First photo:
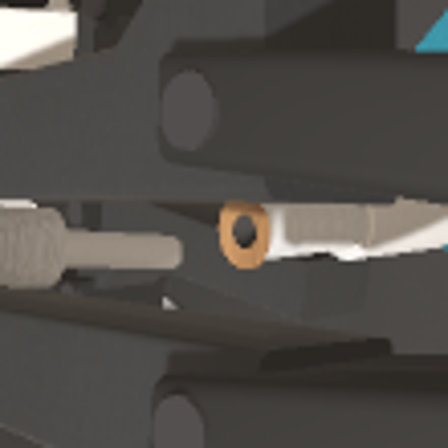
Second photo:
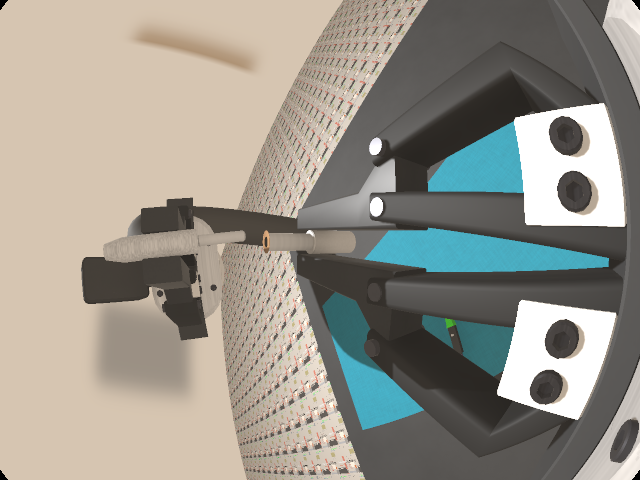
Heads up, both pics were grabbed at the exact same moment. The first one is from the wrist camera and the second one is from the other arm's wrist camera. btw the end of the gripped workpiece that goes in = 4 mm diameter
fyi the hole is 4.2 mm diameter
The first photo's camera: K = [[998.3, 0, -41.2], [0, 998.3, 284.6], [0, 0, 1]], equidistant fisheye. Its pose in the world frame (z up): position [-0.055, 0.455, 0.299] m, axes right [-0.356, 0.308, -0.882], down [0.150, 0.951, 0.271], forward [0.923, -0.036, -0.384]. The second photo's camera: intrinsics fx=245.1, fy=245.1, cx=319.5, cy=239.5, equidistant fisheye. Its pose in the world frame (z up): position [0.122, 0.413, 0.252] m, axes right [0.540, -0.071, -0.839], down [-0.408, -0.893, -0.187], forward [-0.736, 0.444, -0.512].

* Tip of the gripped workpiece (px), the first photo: (175, 253)
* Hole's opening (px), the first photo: (244, 231)
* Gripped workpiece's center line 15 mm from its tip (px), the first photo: (69, 248)
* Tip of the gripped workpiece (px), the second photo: (244, 235)
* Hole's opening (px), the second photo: (266, 242)
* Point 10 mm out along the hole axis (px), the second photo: (241, 242)
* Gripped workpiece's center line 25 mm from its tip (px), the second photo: (178, 243)
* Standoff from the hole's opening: 9 mm
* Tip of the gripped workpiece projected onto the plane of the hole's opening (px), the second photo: (267, 235)
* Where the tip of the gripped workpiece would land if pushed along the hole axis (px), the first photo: (230, 246)
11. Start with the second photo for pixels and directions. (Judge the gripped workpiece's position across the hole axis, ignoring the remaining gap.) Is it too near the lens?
Yes
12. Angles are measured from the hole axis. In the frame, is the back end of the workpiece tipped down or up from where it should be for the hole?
down
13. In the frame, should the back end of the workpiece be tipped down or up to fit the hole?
up
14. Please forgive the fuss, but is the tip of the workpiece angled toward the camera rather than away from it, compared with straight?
No
